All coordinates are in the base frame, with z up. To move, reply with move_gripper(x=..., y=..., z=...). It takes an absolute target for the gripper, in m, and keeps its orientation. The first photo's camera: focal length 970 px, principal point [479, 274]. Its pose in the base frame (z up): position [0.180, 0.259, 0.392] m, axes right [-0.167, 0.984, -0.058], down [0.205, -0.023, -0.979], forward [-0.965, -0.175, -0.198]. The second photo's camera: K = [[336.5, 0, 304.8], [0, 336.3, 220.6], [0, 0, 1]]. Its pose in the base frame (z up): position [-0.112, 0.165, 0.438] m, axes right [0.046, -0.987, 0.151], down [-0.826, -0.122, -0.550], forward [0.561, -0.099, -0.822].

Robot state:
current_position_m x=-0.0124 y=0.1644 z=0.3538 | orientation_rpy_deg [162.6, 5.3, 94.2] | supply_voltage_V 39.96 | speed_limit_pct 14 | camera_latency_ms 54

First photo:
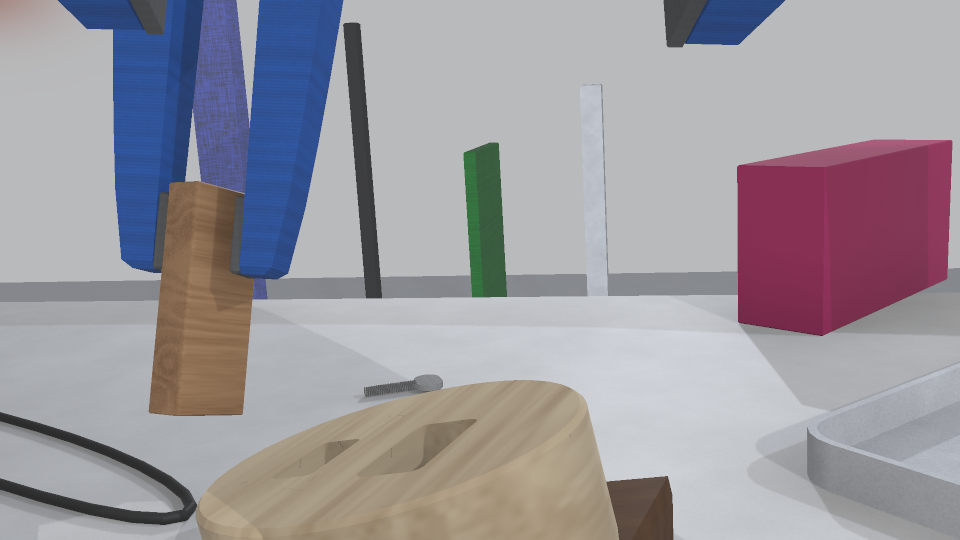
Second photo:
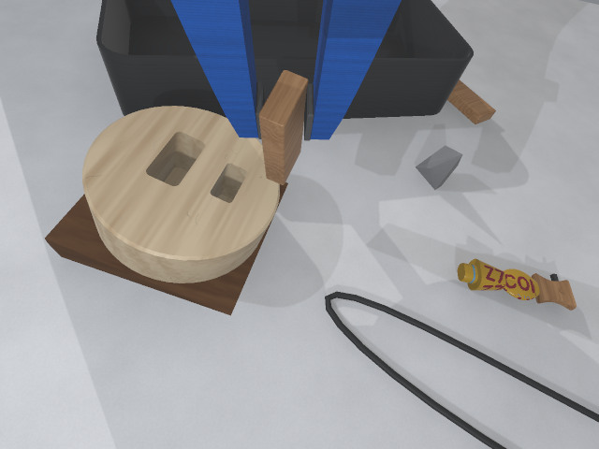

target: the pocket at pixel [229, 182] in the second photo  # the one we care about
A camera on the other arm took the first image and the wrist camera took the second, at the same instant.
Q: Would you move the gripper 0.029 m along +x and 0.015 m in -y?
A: move_gripper(x=0.0166, y=0.1494, z=0.3538)
